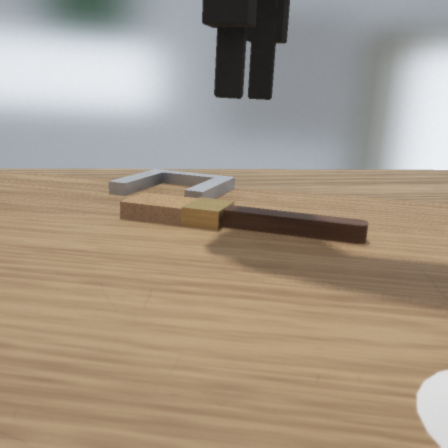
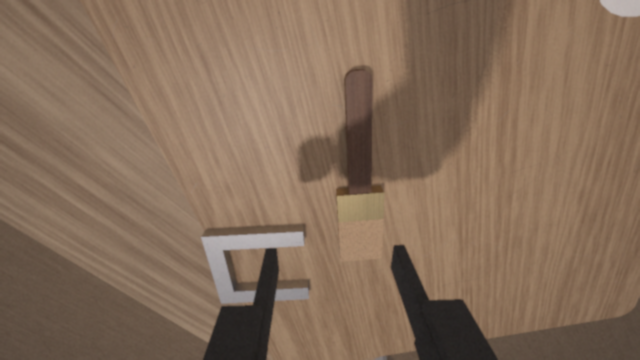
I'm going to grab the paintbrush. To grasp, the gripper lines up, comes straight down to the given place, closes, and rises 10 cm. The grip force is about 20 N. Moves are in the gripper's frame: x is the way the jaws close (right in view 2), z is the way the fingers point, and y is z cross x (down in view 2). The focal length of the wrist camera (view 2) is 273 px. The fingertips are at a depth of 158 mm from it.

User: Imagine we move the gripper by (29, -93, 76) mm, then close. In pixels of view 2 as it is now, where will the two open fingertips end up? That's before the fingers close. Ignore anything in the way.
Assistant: (322, 71) and (419, 69)

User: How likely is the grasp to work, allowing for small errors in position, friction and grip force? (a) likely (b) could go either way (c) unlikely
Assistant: b

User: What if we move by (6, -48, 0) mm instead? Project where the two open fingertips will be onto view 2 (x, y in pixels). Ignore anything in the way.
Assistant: (282, 184) and (412, 181)

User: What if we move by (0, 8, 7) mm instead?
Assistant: (280, 259) and (386, 256)

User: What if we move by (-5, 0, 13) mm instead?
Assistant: (271, 243) and (377, 241)

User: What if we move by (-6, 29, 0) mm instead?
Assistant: (272, 294) and (376, 291)

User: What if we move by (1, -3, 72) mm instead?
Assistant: (289, 192) and (369, 190)

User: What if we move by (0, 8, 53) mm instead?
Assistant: (287, 217) and (372, 215)

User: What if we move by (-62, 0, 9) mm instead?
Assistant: (176, 250) and (285, 247)

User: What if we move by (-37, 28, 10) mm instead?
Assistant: (226, 281) and (326, 278)
